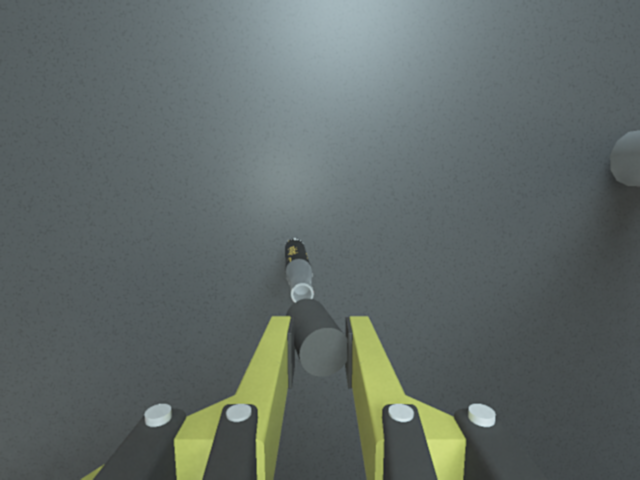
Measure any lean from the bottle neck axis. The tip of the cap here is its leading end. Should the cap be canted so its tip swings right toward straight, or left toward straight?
Right
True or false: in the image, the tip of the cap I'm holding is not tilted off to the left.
False
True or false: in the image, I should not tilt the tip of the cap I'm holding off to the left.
True
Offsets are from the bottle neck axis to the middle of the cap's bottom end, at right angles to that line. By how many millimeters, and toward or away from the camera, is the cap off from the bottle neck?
2.4 mm away from the camera.
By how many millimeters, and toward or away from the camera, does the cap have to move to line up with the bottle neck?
2.4 mm toward the camera.
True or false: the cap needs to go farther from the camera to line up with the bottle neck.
False
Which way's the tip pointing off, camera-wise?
Toward the camera.
